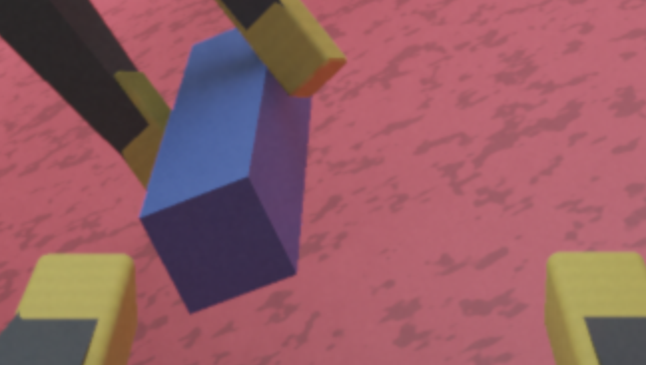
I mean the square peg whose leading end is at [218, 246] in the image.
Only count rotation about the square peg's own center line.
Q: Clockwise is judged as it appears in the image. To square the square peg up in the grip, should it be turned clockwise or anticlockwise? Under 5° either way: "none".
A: anticlockwise
